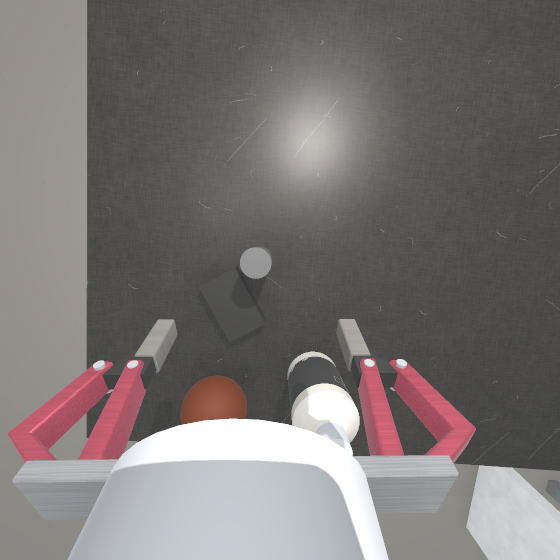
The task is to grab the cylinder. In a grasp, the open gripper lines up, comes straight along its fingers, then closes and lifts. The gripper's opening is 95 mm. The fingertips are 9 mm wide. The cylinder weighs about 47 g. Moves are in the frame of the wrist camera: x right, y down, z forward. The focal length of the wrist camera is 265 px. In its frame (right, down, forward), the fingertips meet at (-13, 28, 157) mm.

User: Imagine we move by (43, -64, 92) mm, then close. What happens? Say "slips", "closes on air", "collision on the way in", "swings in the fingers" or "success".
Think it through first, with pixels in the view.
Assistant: Open fingertips: (260, 241) and (361, 242)
Their height above the table: 70 mm
Way in: a finger hits the cylinder at (258, 253).
Answer: collision on the way in
